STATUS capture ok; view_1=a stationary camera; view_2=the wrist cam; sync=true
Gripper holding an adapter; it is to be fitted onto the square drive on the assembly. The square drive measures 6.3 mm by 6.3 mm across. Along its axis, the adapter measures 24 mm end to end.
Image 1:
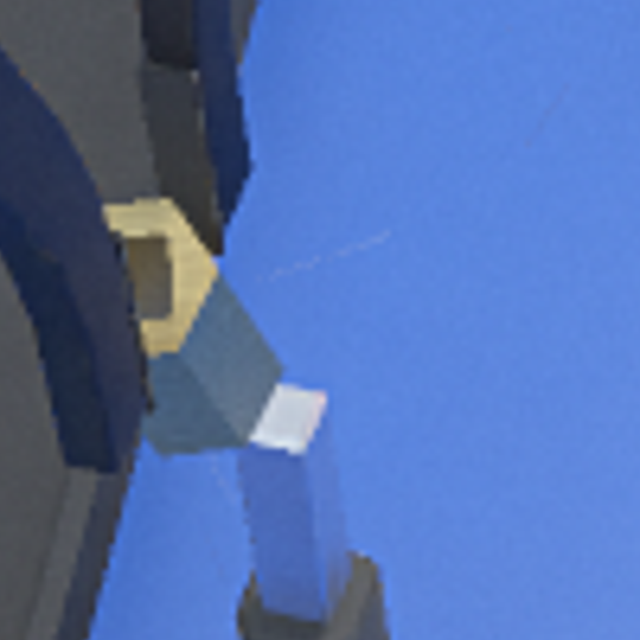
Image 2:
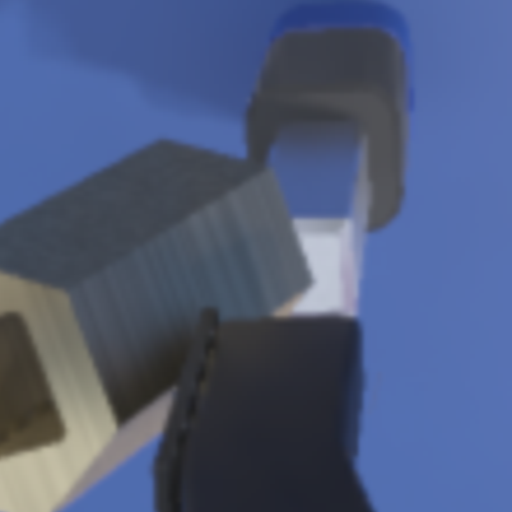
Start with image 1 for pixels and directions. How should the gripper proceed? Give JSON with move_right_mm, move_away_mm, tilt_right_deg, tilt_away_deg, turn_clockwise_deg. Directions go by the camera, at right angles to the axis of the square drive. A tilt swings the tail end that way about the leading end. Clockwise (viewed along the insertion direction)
{"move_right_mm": 5.9, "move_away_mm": 2.3, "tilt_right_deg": 10, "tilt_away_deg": 18, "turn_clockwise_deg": 19}

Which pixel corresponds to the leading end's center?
(200, 381)

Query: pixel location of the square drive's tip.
(279, 409)

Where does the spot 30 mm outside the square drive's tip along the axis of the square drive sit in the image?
(241, 167)

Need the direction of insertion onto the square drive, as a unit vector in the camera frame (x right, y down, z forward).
[0.03, 0.54, 0.84]

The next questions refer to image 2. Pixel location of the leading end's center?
(206, 250)

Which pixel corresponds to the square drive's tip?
(300, 273)

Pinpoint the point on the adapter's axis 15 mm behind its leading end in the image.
(78, 333)

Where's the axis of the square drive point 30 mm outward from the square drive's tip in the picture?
(261, 466)

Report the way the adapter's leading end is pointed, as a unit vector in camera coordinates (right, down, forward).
[0.36, -0.16, 0.92]

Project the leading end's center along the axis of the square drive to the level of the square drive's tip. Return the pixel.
(220, 210)

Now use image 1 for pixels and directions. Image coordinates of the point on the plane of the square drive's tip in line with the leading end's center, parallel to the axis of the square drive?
(211, 442)
